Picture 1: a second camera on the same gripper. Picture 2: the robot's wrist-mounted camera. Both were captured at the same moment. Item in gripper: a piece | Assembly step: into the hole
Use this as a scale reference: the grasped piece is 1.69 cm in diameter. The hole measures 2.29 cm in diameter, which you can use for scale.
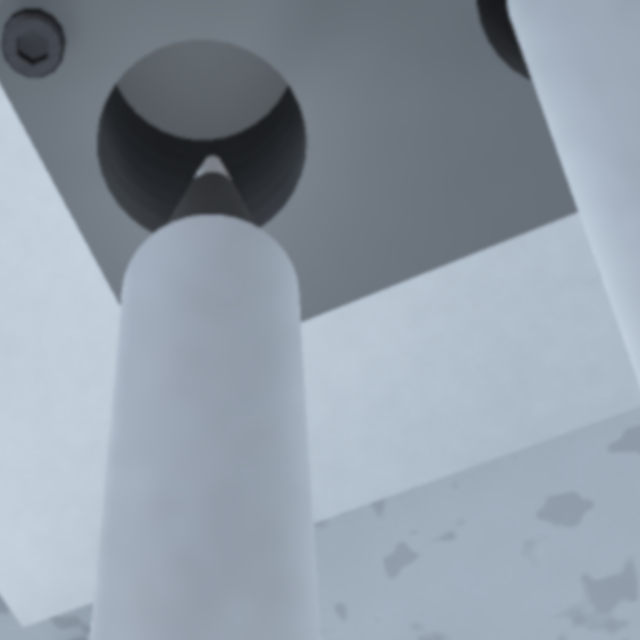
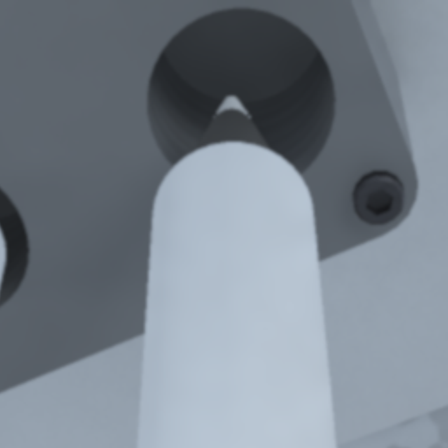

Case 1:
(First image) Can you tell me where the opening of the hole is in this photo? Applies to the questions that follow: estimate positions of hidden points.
[201, 147]
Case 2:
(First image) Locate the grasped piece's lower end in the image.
[212, 163]
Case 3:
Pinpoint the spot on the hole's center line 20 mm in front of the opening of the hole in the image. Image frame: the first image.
[201, 235]
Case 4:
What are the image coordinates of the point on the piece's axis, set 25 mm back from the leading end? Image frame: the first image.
[210, 278]
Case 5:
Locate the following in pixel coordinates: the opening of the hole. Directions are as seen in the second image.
[241, 106]
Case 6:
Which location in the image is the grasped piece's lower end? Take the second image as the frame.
[231, 103]
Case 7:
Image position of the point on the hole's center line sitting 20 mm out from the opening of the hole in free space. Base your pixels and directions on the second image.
[241, 183]
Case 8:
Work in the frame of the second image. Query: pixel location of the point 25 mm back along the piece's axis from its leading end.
[232, 203]
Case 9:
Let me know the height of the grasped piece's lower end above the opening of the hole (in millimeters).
1.7
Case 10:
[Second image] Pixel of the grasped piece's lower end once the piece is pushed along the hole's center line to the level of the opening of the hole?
[231, 97]
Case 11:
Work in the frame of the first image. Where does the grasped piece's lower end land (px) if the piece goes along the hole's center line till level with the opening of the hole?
[212, 157]
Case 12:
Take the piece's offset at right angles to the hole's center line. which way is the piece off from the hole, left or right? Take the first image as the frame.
right
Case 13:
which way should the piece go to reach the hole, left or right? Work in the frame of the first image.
left
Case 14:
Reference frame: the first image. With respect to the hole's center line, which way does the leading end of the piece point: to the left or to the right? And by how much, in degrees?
1° right
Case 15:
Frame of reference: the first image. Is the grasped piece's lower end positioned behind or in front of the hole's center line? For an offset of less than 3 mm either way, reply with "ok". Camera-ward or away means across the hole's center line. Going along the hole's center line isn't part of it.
ok
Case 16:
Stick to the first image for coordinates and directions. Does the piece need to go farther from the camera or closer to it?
Closer to the camera, by 1.1 mm.
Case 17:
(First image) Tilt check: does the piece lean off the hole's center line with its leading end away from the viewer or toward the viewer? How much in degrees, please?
0°
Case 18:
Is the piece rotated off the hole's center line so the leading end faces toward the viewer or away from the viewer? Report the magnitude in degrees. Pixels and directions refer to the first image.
0°
